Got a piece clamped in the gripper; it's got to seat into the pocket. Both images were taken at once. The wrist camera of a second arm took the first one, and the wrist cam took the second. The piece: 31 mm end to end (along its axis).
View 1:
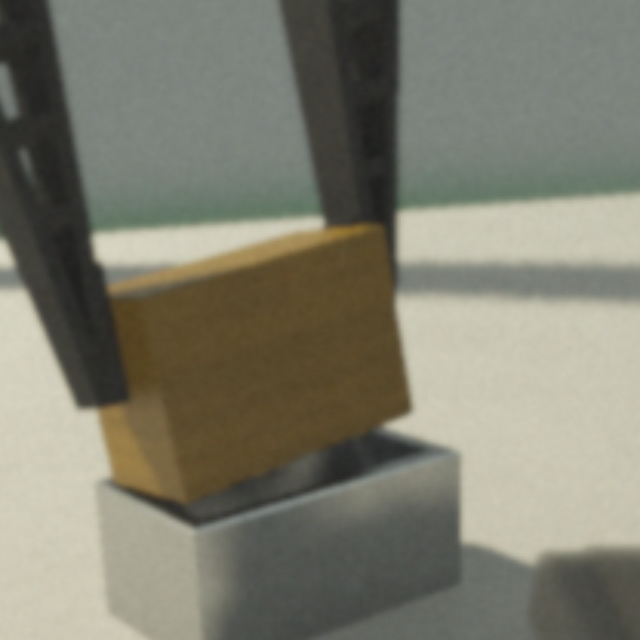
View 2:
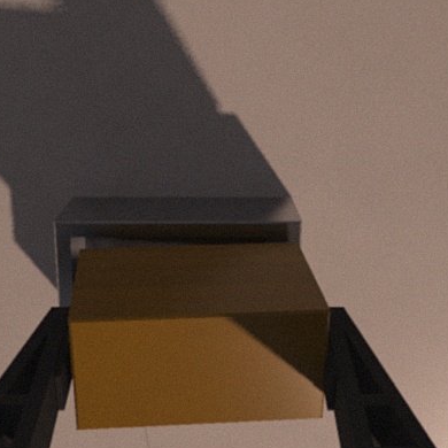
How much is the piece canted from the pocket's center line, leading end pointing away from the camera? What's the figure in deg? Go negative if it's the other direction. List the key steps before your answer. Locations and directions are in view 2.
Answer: Leading end at (190, 293)
30 mm back along its center line: (200, 369)
If it were straight, that would be at (185, 351)
The difference has a component of 17.3 px further from the camera
At about 5.25 px/mm, that's 17.3 / 5.25 = 3.3 mm
Its back end leans asin(3.3 / 30) = 6° that way, so its leading end points nearer to the camera
Final answer: -6
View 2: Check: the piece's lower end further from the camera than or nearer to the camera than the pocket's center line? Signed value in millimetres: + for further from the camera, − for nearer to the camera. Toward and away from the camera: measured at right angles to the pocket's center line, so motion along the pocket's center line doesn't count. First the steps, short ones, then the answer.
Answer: View 2: leading end at (190, 293), pocket at (178, 289)
View 1: leading end at (264, 449), pocket at (277, 465)
Let g be the gap along the axis, d the offset away from view 2's camera, and s the offset to the right in view 2
s ≈ 2.6 mm
In view 2 it looks 0.6 mm out along the axis: 0.33 g + 0.94 d - 0.02 s = 0.6
In view 1 it looks 2.7 mm out along the axis: 0.95 g + 0.28 d - 0.16 s = 2.7
Solving: g = 3.4 mm, d = -0.5 mm
Final answer: -0.5
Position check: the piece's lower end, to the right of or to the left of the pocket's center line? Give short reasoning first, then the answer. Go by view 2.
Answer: Leading end at (190, 293), pocket at (178, 289)
Gap along the axis ≈ 3.4 mm
Pushed straight in, it lands at (190, 288)
Its miss has a component of 12.0 px to the right
Scale that way ≈ 4.65 px/mm
Offset = 12.0 / 4.65 = 2.6 mm
Final answer: right
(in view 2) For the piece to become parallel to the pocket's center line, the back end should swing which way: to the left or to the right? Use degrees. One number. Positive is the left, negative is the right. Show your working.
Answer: Leading end at (190, 293)
30 mm back along its center line: (200, 369)
If it were straight, that would be at (185, 351)
The difference has a component of 17.6 px to the right
At about 5.71 px/mm, that's 17.6 / 5.71 = 3.1 mm
Its back end leans asin(3.1 / 30) = 6° that way, so its leading end points to the left
Final answer: 6
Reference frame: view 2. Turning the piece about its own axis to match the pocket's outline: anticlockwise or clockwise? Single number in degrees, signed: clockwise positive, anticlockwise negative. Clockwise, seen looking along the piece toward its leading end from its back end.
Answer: 0
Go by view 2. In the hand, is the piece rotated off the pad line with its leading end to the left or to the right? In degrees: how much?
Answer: left, 5 degrees
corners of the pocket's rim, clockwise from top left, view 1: (122, 480), (341, 421), (431, 450), (200, 519)
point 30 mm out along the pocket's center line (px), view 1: (268, 283)
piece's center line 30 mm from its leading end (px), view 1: (227, 266)
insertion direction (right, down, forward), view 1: [0.08, 0.94, 0.34]
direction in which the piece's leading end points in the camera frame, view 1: [0.22, 0.94, 0.27]
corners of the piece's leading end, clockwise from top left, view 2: (82, 250), (294, 243), (290, 334), (88, 342)
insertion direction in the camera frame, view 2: [0.00, -0.28, 0.96]
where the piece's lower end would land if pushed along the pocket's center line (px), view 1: (265, 469)
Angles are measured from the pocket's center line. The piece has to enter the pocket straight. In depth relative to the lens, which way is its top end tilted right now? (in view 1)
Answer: Away from the lens
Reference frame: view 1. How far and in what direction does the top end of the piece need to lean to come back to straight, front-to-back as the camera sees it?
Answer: 3° toward the camera
